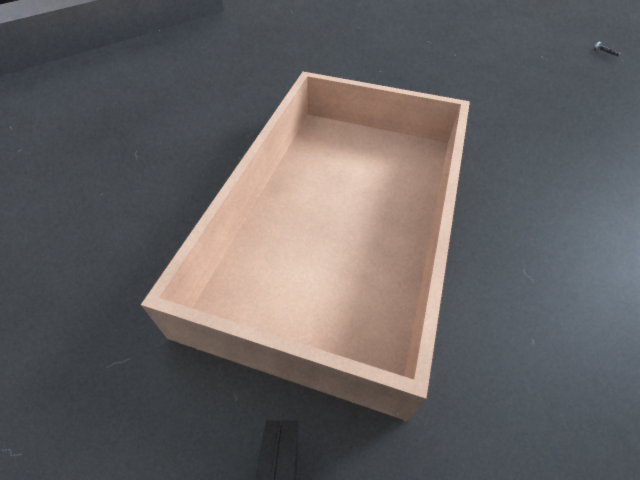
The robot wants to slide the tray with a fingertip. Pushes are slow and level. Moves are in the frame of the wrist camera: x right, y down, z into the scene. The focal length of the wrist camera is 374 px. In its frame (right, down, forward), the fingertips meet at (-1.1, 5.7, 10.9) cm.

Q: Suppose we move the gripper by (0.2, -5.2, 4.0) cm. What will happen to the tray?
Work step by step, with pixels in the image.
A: The push goes from (282, 435) to (296, 253).
In the image, it goes mostly up.
The center of mass is at (341, 209). Projected to the push's height, it's at (341, 202).
The push's line passes left of the center of mass.
Pushing up, left of the center of mass, turns it clockwise.
Answer: It slides, and turns clockwise by about 5° (seen from above).

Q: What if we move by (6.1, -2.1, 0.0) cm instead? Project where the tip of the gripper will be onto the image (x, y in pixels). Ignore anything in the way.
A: (491, 362)
